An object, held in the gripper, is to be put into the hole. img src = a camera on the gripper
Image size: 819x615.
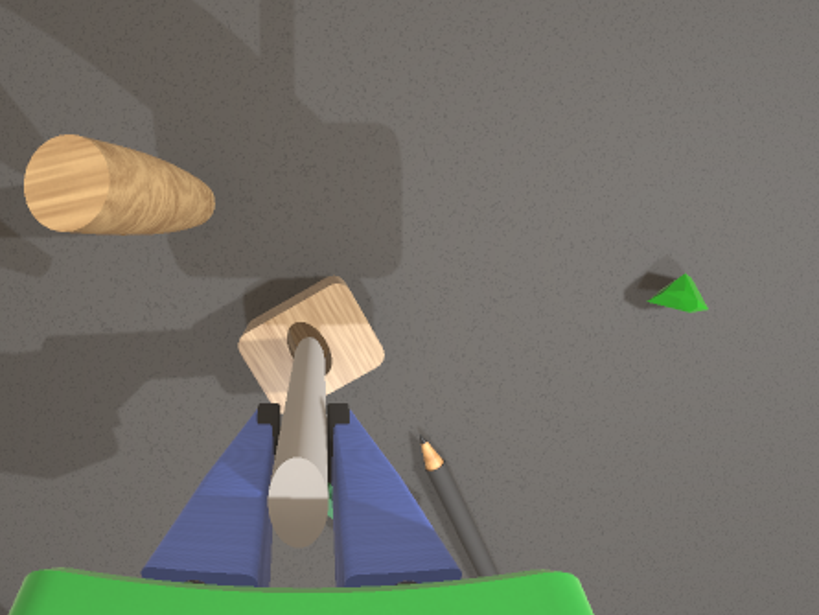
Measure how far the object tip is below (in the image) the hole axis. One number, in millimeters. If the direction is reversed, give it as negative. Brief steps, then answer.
Tip at (309, 364), hole at (309, 349)
Gap along the axis ≈ 1.6 mm
Pushed straight in, it lands at (309, 363)
Its miss has a component of 13.4 px toward the bottom of the picture
Scale that way ≈ 2.39 px/mm
Offset = 13.4 / 2.39 = 5.6 mm
So: 5.6

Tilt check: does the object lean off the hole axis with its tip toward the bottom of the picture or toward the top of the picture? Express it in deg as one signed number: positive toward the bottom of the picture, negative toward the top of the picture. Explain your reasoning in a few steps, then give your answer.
Tip at (309, 364)
50 mm back along its center line: (305, 407)
If it were straight, that would be at (309, 405)
The difference has a component of 1.9 px toward the bottom of the picture
At about 2.99 px/mm, that's 1.9 / 2.99 = 0.6 mm
Its tail end leans asin(0.6 / 50) = 1° that way, so its tip points toward the top of the picture
So: -1

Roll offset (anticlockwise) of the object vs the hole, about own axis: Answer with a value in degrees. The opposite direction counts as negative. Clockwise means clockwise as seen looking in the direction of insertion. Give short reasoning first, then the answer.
Across its tip, its midline runs from (293, 364) to (324, 364)
Matched to the hole, that would run from (295, 371) to (322, 357)
So it's rolled about 30° clockwise
So: -30

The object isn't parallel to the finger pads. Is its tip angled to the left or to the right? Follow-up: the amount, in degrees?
Right, 1°

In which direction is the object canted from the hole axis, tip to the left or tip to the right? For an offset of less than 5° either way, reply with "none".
none

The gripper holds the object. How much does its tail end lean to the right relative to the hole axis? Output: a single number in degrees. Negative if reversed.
-1

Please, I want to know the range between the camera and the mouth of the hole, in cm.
21.8 cm

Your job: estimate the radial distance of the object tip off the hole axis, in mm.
5.6 mm
